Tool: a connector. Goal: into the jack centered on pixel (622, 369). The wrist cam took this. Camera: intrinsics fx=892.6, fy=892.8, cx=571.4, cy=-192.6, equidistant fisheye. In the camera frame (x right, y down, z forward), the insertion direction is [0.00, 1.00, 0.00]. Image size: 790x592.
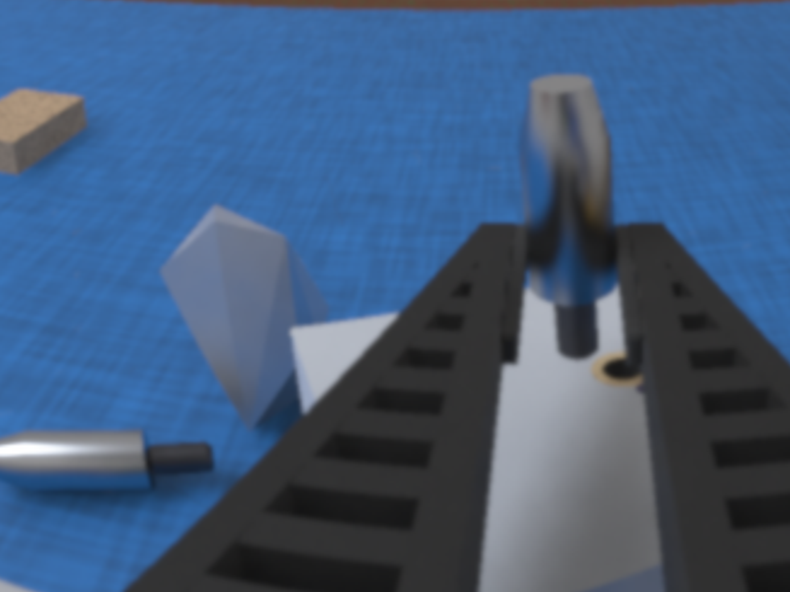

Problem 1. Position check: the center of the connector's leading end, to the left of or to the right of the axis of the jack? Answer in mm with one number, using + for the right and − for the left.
-6
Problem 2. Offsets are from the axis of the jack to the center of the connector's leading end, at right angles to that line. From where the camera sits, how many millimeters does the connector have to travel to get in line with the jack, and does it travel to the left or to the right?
6 mm, to the right
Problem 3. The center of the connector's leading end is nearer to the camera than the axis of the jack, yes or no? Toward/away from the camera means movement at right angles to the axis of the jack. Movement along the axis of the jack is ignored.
yes
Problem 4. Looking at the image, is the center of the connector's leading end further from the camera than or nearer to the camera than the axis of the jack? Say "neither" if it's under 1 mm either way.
nearer
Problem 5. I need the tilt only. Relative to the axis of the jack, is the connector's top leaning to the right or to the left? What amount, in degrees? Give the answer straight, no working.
left, 3 deg
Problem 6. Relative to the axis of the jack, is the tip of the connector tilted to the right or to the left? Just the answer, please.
right
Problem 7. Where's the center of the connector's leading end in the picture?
(578, 352)
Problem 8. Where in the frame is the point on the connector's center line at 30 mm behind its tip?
(565, 146)
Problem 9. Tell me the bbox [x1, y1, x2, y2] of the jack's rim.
[602, 357, 643, 380]
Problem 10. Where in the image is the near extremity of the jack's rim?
(623, 380)
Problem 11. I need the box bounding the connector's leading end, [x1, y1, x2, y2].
[563, 344, 593, 360]
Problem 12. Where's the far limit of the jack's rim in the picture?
(622, 357)
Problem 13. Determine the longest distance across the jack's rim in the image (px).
42 px
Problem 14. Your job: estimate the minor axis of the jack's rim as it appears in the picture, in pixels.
23 px
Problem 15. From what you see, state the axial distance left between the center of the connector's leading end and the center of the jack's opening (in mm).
9 mm
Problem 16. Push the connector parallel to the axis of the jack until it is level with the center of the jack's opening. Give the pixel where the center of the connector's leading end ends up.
(578, 402)
